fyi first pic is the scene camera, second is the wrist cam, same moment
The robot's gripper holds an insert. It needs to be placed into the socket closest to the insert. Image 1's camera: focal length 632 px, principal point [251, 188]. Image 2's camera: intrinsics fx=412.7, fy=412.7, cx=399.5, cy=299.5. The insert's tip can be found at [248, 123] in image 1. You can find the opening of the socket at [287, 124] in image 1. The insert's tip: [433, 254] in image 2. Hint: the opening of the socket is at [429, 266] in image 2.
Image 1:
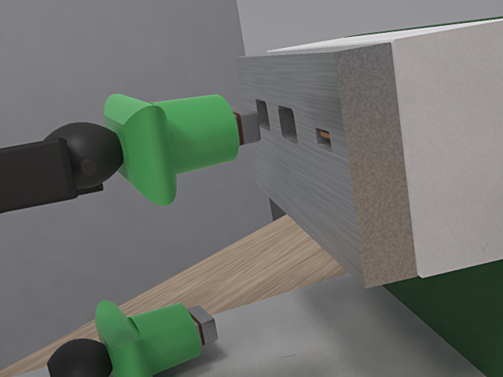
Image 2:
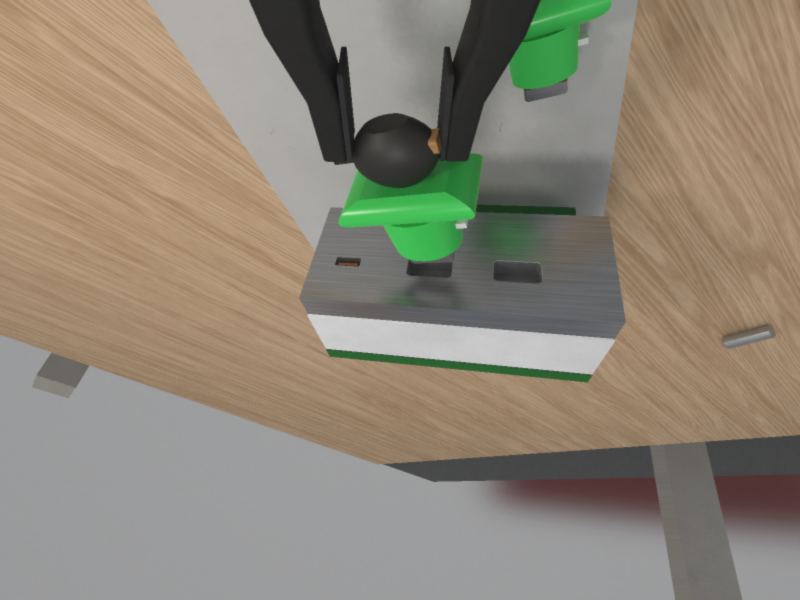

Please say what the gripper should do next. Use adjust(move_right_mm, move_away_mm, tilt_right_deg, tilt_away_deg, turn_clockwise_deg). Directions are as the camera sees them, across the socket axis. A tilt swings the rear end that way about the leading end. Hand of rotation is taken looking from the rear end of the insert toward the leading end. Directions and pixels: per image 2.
adjust(-2.3, 3.1, 11, -1, -3)
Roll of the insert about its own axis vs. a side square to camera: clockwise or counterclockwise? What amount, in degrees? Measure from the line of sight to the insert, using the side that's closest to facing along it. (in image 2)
Clockwise, 25°
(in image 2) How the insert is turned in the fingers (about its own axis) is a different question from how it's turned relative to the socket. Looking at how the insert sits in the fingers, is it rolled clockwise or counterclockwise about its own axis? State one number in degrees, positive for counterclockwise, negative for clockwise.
-12
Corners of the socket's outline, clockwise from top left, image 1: [277, 105], [292, 109], [298, 146], [282, 138]
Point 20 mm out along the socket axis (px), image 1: [229, 136]
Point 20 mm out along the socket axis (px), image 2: [427, 238]
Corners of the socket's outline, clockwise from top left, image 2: [409, 255], [453, 258], [451, 277], [405, 274]
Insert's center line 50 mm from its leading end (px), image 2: [400, 165]
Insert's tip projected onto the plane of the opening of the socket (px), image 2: [434, 271]
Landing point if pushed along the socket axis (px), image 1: [284, 116]
